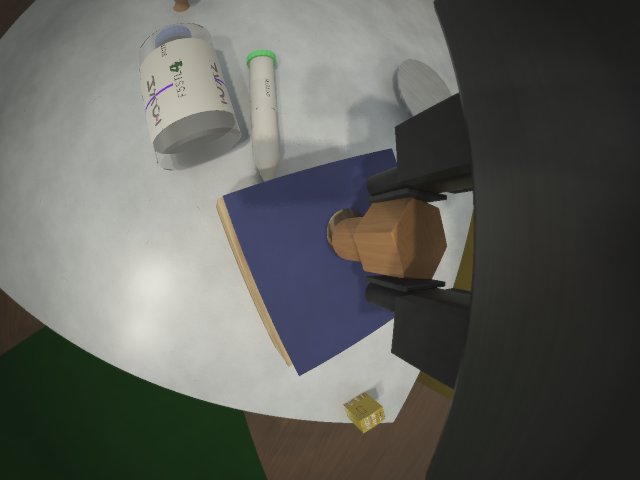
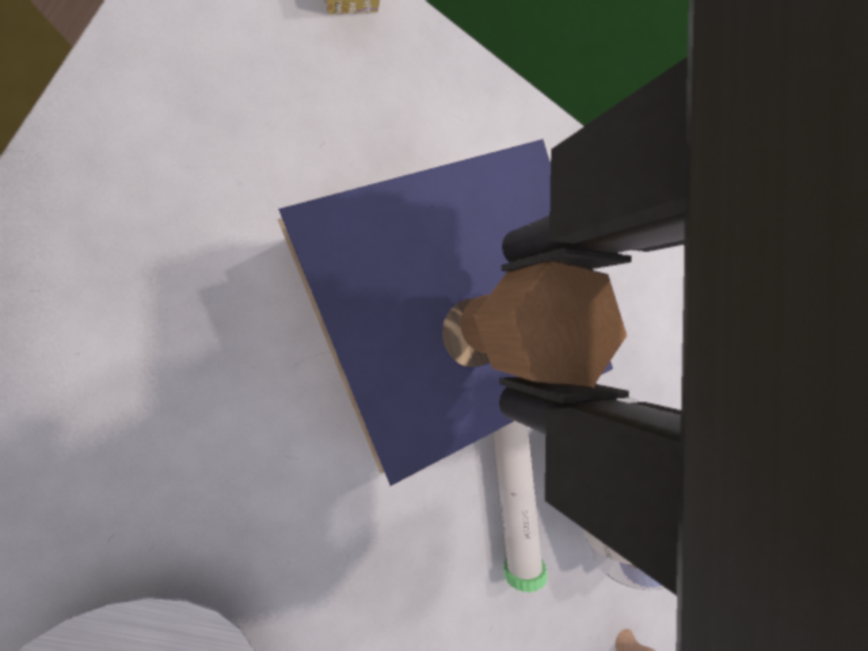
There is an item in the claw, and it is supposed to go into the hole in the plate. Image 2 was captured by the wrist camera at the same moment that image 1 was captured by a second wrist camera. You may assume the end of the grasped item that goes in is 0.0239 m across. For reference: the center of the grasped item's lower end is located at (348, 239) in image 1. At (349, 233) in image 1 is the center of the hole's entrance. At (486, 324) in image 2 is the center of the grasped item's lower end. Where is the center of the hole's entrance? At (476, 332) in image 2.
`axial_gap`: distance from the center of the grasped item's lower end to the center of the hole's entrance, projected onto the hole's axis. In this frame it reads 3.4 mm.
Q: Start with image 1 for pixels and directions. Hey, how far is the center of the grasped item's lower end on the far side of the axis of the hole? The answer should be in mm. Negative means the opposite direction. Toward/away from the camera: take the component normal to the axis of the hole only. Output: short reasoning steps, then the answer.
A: Image 1: leading end at (348, 239), hole at (349, 233)
Image 2: leading end at (486, 324), hole at (476, 332)
Let g be the gap along the axis, d the offset away from image 1's camera, and s the offset downward in image 1
s ≈ 3.6 mm
In image 1 it looks -0.8 mm out along the axis: 0.52 g + 0.85 d - 0.02 s = -0.8
In image 2 it looks 3.9 mm out along the axis: 0.42 g - 0.91 d - 0.07 s = 3.9
Solving: g = 3.5 mm, d = -3.0 mm
Final answer: -3.0

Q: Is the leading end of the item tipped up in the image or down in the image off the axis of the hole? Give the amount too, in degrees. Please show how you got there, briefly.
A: Leading end at (348, 239)
50 mm back along its center line: (413, 240)
If it were straight, that would be at (410, 240)
The difference has a component of 0.1 px up in the image
At about 2.41 px/mm, that's 0.1 / 2.41 = 0.0 mm
Its tail end leans asin(0.0 / 50) = 0° that way
Final answer: 0°

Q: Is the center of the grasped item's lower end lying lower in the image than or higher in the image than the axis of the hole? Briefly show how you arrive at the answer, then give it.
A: Leading end at (348, 239), hole at (349, 233)
Gap along the axis ≈ 3.4 mm
Pushed straight in, it lands at (345, 239)
Its miss has a component of 6.0 px down in the image
Scale that way ≈ 1.69 px/mm
Offset = 6.0 / 1.69 = 3.6 mm
Final answer: lower

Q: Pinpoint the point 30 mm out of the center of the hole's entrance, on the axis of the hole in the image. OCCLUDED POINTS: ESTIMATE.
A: (380, 232)

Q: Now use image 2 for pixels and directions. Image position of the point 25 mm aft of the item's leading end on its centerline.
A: (515, 324)

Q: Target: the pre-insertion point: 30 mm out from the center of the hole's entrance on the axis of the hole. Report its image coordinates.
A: (512, 335)

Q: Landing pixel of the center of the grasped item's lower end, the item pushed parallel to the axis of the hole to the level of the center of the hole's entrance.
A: (482, 324)

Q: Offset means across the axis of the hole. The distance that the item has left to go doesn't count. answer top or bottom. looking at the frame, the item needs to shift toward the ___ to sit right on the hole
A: bottom
